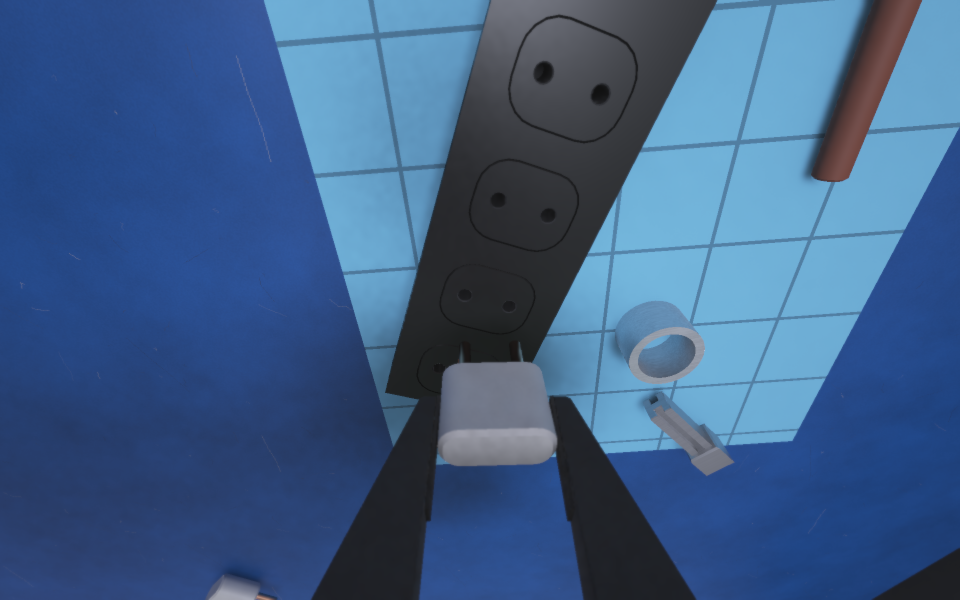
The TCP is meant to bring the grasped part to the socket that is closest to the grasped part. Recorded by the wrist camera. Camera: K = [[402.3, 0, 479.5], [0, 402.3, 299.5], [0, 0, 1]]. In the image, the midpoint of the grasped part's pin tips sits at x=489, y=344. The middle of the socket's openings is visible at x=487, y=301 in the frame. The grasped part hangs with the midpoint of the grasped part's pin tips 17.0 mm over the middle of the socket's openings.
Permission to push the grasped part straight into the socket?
Not yet. Roll the grasped part 18° clockwise, as seen from its tail end. Shift the grasped part 8.7 mm toward the viewer. Then push it straight in.

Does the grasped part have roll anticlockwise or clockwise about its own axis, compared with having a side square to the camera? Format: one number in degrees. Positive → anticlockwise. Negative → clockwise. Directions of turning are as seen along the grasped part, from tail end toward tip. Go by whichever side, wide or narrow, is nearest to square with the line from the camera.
-4
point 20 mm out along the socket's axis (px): x=489, y=330
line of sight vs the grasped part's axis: 39°
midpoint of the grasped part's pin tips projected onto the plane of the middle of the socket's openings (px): x=487, y=318
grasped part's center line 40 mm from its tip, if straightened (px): x=495, y=428
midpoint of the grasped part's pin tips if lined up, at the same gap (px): x=489, y=326
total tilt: 0°
